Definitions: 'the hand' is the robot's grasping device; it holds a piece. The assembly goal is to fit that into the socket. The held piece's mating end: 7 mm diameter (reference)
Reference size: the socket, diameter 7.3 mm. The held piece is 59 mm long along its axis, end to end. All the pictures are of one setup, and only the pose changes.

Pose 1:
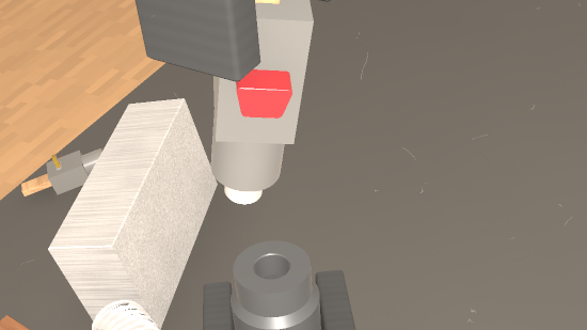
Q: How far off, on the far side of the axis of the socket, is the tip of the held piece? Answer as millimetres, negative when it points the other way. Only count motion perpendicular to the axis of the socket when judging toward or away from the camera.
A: 0.5

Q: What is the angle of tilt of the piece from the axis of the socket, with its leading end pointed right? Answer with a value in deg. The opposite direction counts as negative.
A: -10

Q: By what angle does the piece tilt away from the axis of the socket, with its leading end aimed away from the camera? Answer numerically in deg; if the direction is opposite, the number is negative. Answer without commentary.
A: 6

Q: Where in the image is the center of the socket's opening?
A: [271, 266]

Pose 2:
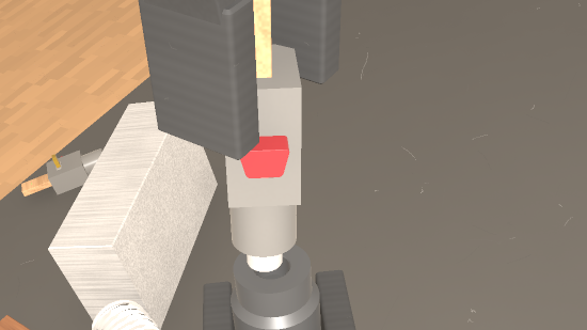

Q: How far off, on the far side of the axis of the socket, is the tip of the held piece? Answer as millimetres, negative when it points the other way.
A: -1.5

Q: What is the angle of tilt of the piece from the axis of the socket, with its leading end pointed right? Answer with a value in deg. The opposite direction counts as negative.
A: -4

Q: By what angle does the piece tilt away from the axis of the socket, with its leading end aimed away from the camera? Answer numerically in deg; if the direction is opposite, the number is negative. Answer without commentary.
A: -5

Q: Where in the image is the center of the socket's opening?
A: [271, 266]

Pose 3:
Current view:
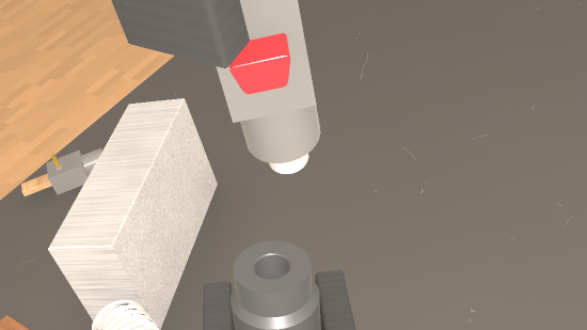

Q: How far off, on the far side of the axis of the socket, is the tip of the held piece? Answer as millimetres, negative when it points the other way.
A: -3.5

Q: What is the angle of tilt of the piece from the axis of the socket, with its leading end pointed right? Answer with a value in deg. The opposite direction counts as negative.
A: 7

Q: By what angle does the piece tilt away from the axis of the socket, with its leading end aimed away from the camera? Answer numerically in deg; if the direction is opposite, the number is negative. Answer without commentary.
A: 10

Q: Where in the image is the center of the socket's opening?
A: [271, 266]

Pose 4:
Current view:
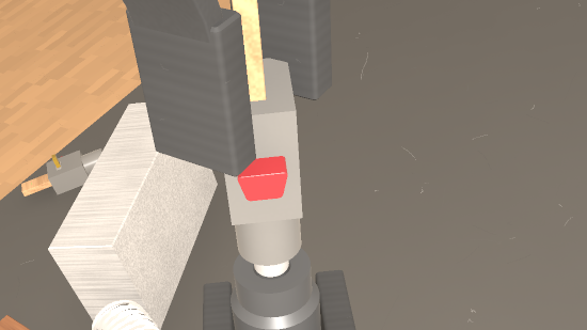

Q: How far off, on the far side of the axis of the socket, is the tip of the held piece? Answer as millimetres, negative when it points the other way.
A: 0.0

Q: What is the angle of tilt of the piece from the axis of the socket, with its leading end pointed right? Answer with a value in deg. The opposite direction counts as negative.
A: 0

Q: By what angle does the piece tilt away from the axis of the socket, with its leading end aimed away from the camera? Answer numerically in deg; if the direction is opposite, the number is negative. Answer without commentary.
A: 0

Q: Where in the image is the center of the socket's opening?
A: [271, 266]

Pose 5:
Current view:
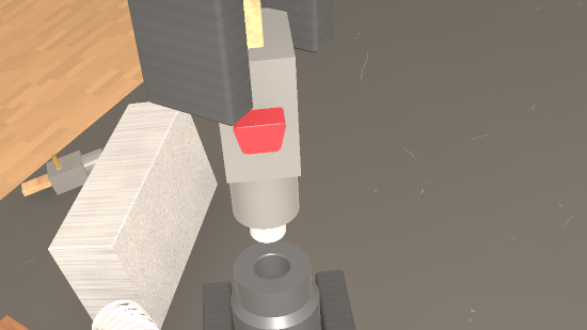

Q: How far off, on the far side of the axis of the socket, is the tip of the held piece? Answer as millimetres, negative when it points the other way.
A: 0.0

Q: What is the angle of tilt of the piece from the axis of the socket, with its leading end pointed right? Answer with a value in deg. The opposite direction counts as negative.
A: -1

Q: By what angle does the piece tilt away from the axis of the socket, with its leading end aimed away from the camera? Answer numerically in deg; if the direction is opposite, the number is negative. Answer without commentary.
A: 0

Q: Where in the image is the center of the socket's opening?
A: [271, 266]

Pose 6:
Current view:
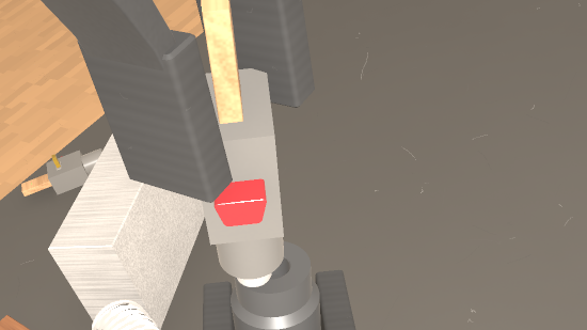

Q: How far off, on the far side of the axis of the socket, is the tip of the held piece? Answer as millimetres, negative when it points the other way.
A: -4.3

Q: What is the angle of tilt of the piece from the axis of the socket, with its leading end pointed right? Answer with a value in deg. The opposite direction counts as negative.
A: 0

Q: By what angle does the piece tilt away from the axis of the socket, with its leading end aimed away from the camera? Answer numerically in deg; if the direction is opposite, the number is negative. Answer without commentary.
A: 5

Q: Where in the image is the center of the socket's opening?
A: [271, 266]

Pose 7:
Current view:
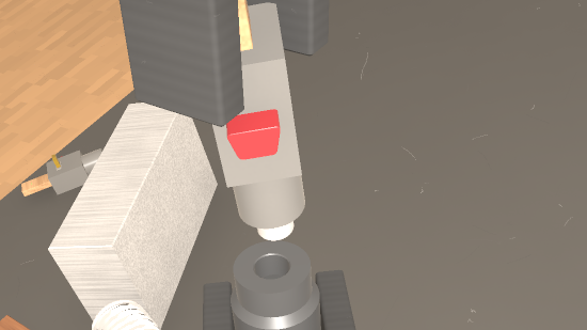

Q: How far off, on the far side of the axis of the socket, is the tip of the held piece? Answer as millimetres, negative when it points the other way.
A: -1.2

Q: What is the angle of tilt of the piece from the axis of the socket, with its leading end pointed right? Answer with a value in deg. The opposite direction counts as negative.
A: 4

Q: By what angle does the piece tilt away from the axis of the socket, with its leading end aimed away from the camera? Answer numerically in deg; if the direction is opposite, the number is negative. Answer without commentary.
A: 2

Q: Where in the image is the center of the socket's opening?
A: [271, 266]

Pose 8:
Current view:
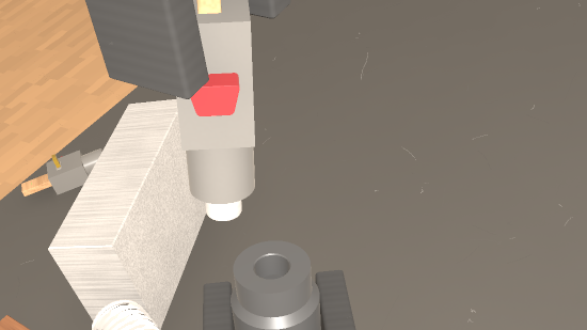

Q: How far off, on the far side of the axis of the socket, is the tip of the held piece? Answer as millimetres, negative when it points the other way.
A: 4.8

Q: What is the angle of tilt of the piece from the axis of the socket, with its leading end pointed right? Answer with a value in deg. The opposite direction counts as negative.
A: -4

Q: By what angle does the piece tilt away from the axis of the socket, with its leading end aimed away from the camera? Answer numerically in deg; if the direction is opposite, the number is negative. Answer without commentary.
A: -5

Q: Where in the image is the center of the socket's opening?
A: [271, 266]
